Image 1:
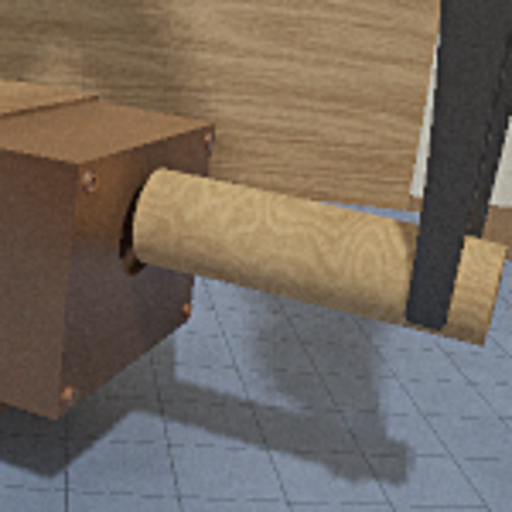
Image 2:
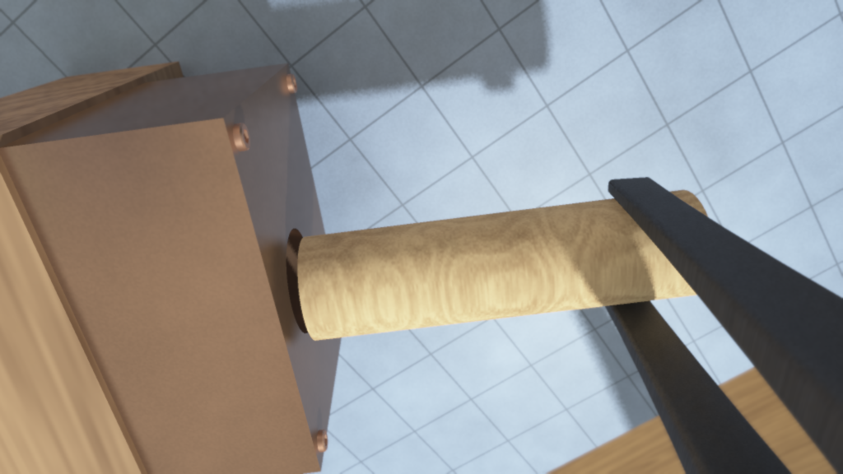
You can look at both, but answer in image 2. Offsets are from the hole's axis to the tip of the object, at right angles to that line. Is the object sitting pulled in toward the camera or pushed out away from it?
Pulled in toward the camera, 4.0 mm.
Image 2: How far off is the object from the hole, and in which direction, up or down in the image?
2.4 mm down
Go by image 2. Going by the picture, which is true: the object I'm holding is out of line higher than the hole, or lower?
lower
